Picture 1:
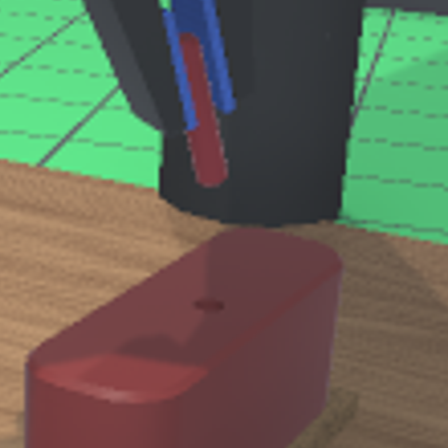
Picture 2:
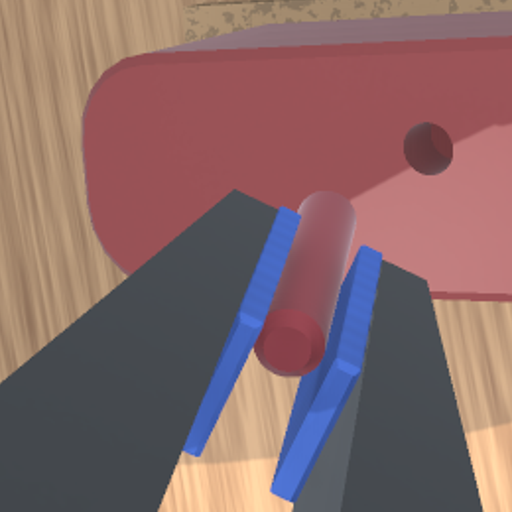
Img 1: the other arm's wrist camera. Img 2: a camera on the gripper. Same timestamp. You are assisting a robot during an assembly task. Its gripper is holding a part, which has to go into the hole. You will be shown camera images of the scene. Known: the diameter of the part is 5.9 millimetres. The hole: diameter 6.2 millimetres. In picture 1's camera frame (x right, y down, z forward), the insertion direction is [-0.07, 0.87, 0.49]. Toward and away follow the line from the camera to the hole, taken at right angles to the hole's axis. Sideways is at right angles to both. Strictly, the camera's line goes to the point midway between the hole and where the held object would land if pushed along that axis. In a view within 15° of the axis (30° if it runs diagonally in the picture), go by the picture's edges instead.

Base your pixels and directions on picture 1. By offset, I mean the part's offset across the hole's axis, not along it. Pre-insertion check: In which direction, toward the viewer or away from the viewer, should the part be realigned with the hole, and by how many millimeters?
Toward the viewer, 2.6 mm

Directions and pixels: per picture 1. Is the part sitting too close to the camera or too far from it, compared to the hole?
Too far

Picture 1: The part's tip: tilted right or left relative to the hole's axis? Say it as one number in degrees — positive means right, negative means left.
15

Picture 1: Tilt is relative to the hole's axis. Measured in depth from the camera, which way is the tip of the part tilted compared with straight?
Away from the camera

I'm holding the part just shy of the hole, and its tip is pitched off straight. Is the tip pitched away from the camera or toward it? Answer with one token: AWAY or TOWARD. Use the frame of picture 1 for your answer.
AWAY
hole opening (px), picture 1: (208, 305)
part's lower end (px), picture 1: (213, 181)
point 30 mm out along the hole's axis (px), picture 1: (221, 153)
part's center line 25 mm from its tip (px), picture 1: (186, 57)
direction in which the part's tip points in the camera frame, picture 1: [0.20, 0.74, 0.64]
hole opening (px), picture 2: (428, 149)
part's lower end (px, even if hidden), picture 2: (328, 215)
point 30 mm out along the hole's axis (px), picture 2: (317, 209)
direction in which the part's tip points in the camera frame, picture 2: [0.10, -0.16, 0.98]
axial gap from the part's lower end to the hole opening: 23.8 mm
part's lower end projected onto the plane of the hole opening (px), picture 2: (414, 166)
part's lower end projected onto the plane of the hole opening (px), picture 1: (204, 299)

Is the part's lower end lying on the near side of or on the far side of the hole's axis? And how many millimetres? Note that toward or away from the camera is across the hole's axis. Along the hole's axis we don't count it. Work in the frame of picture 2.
far side, 2.6 mm

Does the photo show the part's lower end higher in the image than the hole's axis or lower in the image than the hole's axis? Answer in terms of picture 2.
lower

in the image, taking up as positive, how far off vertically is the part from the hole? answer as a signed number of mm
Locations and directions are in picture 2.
-1.0 mm
